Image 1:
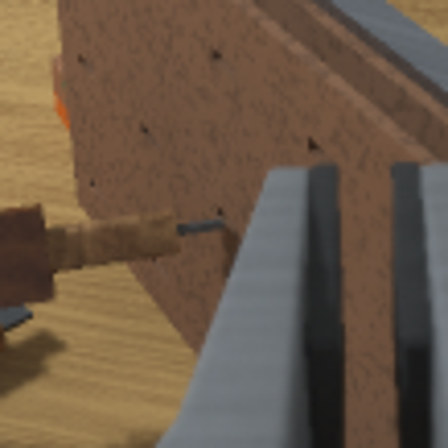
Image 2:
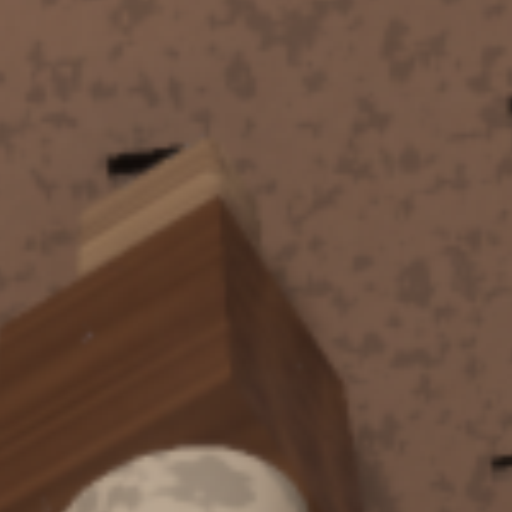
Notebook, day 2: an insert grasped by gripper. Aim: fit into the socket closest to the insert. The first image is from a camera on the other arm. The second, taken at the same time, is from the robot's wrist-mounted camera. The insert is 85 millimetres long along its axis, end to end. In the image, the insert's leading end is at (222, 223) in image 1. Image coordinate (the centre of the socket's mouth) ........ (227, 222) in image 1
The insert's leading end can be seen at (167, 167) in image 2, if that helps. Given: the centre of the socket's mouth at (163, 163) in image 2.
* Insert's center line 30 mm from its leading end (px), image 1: (56, 249)
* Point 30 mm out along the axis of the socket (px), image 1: (74, 270)
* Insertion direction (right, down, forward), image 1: [0.86, -0.29, 0.41]
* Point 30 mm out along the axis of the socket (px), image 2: (298, 311)
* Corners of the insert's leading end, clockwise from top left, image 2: (120, 186), (205, 134), (215, 149), (130, 200)
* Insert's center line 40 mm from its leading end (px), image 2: (173, 419)
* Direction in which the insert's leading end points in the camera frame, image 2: [0.02, -0.59, 0.81]
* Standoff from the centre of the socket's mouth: 0.0012 m
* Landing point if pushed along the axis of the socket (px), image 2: (163, 162)
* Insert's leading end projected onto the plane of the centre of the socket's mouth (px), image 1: (227, 221)
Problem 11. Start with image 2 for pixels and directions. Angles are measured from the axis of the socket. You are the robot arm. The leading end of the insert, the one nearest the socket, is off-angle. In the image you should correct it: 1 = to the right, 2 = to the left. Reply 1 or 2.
2
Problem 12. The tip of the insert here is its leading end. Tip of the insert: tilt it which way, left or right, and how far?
17° to the left
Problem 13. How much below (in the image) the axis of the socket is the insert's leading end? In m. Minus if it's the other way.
-0.0001
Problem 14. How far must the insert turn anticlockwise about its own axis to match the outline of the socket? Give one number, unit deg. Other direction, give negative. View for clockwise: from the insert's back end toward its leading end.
-31
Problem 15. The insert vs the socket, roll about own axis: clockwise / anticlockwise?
Anticlockwise
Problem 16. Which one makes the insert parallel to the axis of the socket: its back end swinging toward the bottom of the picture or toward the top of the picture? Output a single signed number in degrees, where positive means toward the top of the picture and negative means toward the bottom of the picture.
3
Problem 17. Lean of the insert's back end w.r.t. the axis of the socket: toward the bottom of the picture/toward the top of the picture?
Down
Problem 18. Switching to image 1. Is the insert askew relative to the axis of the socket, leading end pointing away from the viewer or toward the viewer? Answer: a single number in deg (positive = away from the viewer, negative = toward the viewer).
-15
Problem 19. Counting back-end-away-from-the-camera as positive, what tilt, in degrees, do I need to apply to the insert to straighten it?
-15 degrees
